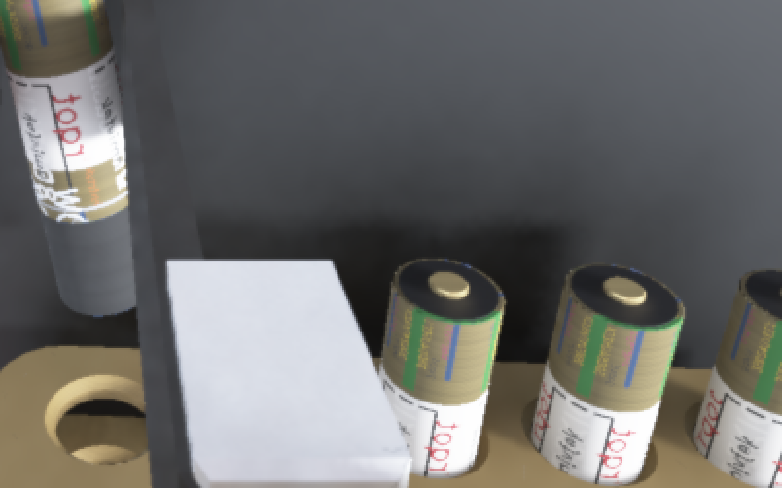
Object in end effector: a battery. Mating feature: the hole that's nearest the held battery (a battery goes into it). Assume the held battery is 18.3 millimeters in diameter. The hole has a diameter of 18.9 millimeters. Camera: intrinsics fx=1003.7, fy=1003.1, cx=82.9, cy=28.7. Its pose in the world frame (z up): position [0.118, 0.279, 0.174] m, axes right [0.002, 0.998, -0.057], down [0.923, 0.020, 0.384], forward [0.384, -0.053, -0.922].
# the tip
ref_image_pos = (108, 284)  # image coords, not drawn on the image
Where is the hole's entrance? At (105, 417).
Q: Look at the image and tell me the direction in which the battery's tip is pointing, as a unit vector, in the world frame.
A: [0.98, 0.18, 0.00]
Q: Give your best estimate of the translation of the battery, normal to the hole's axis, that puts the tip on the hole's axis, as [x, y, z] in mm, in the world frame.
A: [0.0, -0.3, 6.8]
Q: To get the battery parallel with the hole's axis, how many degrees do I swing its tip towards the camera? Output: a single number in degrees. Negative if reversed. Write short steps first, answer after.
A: If it were straight, the battery would be seen about 53° from end-on
It's seen about 54° from end-on
Its back end leans 54 - 53 = 1° away from the camera, so its tip points towards the camera
Answer: -1
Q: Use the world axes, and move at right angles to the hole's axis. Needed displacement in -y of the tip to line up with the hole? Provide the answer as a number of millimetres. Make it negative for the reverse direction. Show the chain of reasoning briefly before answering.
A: Move right ≈ -0.5 mm, along [0.00, 1.00, -0.03]
Move away from the camera ≈ -6.8 mm, along [0.00, -0.03, -1.00]
y: -0.5 × 1.0 + -6.8 × -0.03 = -0.3 mm
Answer: 0.3
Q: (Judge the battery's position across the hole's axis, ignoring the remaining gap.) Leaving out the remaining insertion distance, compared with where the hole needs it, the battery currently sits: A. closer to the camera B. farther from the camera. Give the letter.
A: B
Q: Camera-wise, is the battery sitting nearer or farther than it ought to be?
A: farther
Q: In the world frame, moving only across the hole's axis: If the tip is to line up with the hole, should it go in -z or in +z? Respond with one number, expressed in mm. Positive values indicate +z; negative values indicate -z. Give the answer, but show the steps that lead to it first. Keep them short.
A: Move right ≈ -0.5 mm, along [0.00, 1.00, -0.03]
Move away from the camera ≈ -6.8 mm, along [0.00, -0.03, -1.00]
z: -0.5 × -0.03 + -6.8 × -1.0 = 6.8 mm
Answer: 6.8
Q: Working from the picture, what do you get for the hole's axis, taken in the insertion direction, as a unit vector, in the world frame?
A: [1.00, 0.00, 0.00]
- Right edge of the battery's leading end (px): (157, 277)
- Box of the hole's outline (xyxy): [54, 382, 155, 456]
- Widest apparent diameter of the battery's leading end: 99 px
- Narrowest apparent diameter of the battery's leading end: 60 px
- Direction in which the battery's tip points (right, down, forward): [0.18, 0.91, 0.37]
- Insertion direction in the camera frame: [0.00, 0.92, 0.38]
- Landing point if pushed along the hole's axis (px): (107, 391)
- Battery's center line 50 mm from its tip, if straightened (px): (111, 34)
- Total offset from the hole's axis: 6.8 mm
